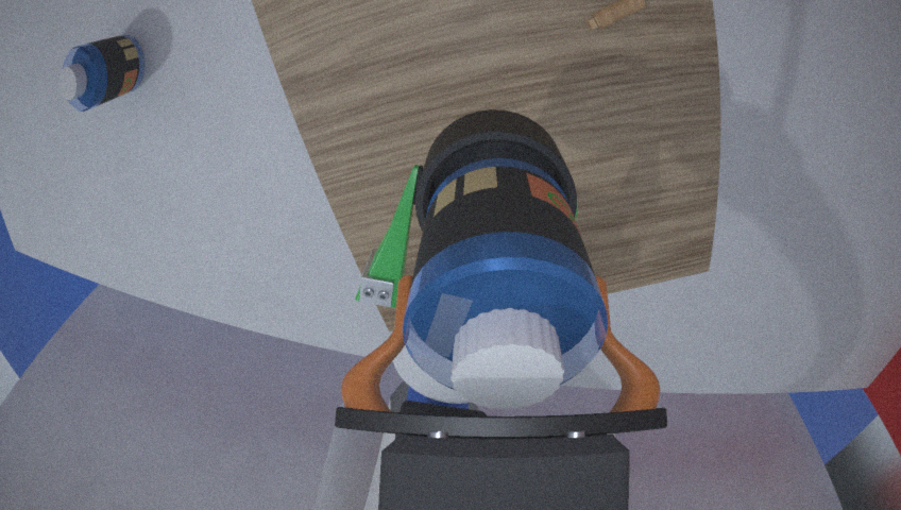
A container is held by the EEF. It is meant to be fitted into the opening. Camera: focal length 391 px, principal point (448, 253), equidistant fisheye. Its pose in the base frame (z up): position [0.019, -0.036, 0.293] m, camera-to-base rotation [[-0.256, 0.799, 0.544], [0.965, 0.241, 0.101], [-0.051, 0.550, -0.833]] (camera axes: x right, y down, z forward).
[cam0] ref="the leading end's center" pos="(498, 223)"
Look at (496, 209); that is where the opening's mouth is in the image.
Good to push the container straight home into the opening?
Yes. It's lined up and straight, so guide it straight in.
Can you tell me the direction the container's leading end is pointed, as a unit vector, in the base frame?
[-0.05, 0.00, -1.00]
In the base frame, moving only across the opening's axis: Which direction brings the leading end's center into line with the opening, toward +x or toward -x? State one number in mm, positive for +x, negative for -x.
+0.4
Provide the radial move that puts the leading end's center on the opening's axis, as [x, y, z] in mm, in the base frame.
[0.4, -0.3, 0.0]
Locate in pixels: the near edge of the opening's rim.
(491, 144)
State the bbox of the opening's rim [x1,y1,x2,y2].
[427, 144, 565, 264]
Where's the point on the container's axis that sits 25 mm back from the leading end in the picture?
(501, 260)
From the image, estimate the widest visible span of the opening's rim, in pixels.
137
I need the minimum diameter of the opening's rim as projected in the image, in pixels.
120
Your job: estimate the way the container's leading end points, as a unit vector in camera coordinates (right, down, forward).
[0.07, -0.59, 0.81]
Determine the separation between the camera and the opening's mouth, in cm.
17.0 cm
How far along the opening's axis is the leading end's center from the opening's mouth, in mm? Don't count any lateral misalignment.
11.6 mm
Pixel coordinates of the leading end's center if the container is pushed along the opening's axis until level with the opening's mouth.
(497, 209)
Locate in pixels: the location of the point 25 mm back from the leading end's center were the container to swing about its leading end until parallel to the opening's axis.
(501, 260)
